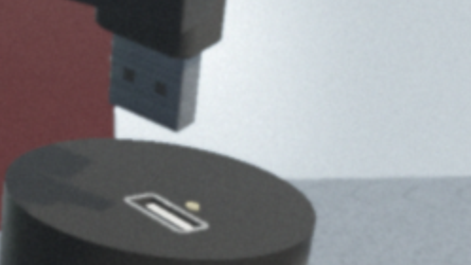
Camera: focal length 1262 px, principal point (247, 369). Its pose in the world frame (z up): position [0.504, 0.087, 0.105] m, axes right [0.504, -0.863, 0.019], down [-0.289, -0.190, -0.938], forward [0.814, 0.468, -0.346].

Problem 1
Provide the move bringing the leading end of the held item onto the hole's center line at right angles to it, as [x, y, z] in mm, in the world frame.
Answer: [4.6, -1.6, -0.1]
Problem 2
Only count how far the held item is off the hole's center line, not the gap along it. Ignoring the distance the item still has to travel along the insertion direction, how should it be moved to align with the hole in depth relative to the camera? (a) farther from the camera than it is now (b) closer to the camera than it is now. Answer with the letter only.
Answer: a
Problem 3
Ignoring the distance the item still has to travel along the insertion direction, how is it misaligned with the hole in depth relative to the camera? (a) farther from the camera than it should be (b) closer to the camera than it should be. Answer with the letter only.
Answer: b
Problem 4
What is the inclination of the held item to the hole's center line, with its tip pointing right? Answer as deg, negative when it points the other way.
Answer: 1.9
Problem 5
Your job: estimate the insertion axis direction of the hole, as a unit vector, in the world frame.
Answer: [0.05, 0.19, -0.98]
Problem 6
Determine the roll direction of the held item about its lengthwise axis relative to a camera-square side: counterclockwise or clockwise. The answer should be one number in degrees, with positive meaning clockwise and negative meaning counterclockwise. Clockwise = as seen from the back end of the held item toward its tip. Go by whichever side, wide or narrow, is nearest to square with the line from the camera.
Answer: 34.0
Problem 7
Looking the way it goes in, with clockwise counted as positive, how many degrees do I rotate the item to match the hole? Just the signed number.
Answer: +15.6
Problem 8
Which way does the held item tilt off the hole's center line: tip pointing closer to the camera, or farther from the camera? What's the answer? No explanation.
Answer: Farther
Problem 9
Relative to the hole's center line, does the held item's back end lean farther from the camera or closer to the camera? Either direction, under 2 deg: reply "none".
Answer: Closer
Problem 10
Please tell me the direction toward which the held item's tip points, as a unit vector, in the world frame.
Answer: [0.23, 0.25, -0.94]
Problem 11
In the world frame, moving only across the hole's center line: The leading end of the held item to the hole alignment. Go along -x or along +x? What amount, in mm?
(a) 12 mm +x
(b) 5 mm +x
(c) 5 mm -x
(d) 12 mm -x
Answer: b
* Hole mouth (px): (165, 212)
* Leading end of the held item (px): (151, 114)
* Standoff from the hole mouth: 15 mm
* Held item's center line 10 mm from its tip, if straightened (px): (160, 42)
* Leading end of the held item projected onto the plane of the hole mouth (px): (138, 216)
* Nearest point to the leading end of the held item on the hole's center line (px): (179, 111)
